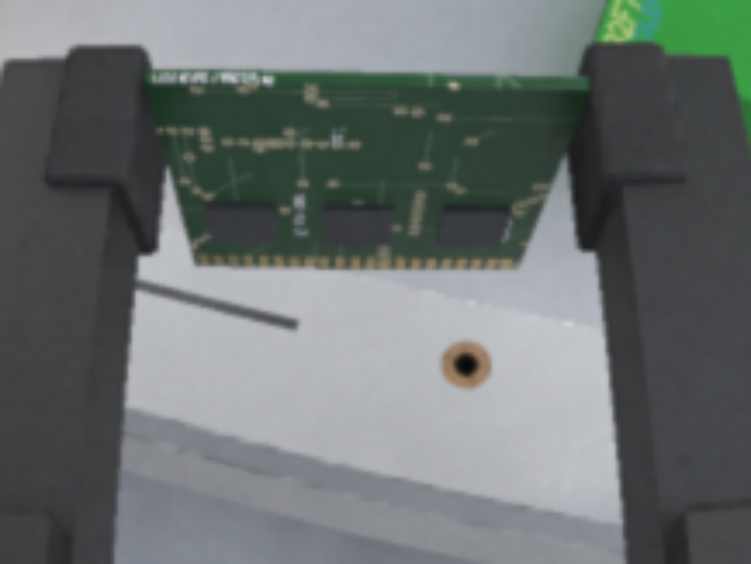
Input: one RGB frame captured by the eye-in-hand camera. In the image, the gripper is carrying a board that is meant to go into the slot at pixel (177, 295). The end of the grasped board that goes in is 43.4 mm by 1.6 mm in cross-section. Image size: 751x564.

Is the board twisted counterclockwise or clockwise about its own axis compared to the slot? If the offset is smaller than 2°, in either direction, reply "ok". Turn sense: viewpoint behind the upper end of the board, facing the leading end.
Counterclockwise
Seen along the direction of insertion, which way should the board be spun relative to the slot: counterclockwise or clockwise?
It should be spun clockwise.
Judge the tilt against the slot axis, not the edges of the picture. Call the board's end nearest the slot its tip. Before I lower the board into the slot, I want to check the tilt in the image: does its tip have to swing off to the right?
Yes
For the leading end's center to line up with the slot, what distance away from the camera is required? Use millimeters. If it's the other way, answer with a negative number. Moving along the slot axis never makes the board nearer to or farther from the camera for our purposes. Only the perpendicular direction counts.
+20
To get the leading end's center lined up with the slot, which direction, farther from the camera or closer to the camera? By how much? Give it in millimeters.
Farther, 20 mm
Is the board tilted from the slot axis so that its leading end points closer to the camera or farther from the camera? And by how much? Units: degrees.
Farther, 1°
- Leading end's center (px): (357, 264)
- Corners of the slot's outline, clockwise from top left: (66, 259), (299, 320), (296, 331), (62, 269)
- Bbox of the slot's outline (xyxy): [62, 259, 299, 331]
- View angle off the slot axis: 25°
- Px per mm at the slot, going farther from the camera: 5.2
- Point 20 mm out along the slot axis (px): (155, 245)
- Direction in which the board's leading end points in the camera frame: [-0.06, 0.52, 0.85]
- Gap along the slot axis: 38 mm
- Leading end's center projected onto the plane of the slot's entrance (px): (361, 359)
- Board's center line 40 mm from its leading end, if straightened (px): (349, 99)
